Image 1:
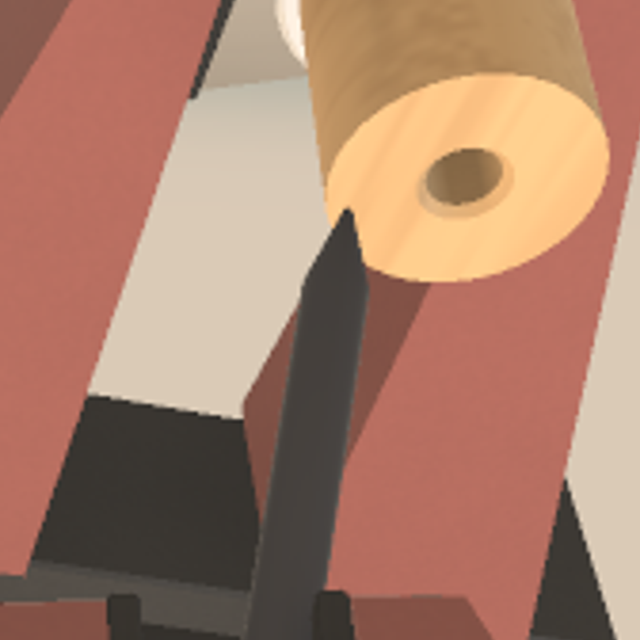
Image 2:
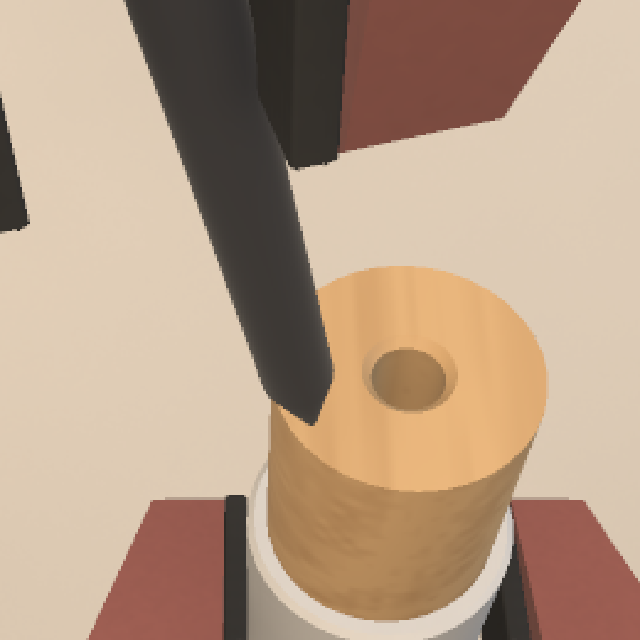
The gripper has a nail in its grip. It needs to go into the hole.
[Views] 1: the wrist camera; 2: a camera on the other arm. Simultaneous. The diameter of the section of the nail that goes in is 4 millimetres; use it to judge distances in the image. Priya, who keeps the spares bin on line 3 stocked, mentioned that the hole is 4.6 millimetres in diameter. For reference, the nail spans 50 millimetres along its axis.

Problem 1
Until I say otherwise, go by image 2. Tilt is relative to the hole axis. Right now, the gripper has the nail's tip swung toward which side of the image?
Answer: Right
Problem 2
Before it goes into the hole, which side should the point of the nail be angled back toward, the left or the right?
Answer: It should be angled back toward the left.
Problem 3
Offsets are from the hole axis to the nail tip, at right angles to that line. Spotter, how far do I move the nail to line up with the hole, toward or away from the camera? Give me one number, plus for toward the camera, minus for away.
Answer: -5 mm
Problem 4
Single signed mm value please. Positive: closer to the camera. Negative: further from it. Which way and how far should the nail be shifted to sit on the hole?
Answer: -5
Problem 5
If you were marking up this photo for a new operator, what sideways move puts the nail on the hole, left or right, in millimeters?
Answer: Right, 5 mm
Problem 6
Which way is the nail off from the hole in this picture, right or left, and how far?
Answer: Left, 5 mm
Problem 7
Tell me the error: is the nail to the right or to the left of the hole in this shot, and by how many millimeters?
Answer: To the left, 5 millimeters
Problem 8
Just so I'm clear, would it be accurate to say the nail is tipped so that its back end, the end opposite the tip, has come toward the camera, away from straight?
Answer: Yes
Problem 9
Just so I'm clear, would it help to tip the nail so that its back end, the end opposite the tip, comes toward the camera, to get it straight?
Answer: No
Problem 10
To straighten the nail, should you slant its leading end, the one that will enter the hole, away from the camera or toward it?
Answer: toward
